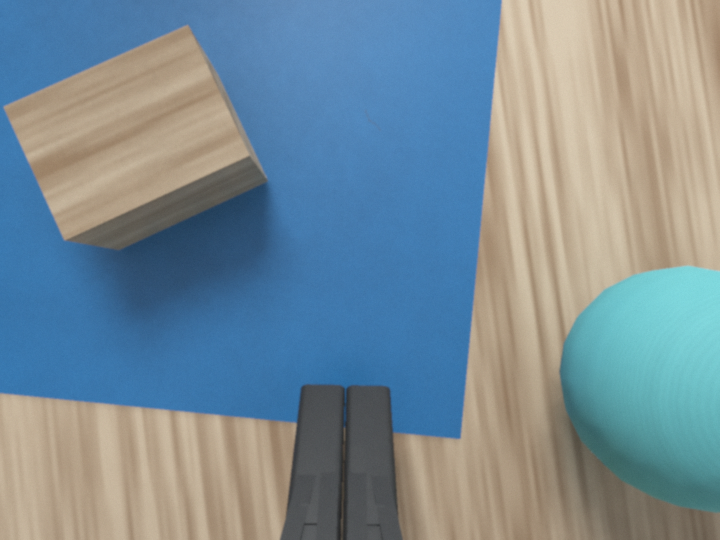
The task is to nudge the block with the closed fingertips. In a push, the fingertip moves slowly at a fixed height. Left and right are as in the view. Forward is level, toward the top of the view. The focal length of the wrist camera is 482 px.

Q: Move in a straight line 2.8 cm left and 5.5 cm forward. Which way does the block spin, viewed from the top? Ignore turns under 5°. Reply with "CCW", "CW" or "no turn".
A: CCW
